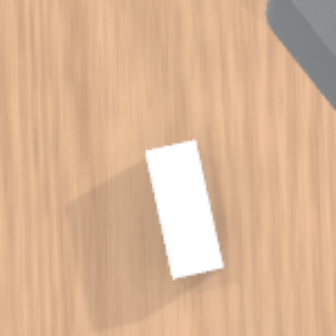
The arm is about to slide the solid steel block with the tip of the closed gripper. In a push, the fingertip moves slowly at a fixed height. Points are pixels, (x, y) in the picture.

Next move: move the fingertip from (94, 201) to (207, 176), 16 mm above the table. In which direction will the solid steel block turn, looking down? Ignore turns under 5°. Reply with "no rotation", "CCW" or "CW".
CW
